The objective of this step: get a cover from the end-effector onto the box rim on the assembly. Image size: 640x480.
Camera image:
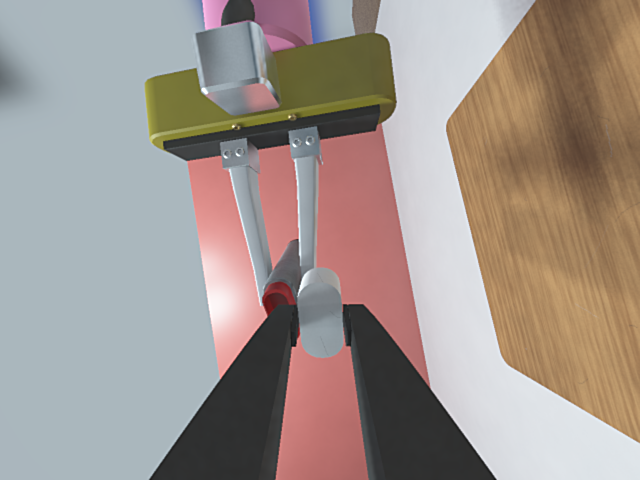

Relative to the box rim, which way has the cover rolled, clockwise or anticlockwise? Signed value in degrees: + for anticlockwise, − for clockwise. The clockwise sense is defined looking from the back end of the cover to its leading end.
-13
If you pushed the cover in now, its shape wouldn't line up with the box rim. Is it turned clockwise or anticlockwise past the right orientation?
It's turned clockwise past it.
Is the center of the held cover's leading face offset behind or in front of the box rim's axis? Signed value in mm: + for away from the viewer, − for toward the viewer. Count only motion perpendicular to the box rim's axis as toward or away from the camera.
-13.7
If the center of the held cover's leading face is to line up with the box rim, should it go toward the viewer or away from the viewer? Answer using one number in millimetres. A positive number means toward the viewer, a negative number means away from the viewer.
-13.7
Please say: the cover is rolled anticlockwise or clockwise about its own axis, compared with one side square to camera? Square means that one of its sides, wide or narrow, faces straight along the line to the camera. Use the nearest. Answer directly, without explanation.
anticlockwise
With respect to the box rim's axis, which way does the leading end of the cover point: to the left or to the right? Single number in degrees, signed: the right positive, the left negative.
0
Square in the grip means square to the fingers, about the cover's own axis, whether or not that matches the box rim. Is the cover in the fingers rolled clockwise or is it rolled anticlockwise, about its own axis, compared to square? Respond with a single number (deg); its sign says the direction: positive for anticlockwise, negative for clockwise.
3
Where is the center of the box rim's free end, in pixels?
[281, 316]
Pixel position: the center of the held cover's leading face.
[322, 301]
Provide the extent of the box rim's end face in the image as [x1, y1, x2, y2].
[261, 289, 300, 342]
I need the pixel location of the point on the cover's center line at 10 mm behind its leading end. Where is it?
[321, 312]
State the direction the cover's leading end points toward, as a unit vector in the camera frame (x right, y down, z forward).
[0.04, -0.25, 0.97]
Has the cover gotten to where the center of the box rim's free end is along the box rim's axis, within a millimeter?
yes
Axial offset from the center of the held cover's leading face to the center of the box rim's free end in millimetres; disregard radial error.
0.9 mm
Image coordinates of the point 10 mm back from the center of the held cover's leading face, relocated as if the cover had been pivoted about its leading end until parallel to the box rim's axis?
[321, 312]
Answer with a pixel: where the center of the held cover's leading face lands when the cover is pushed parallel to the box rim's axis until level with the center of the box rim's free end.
[322, 300]
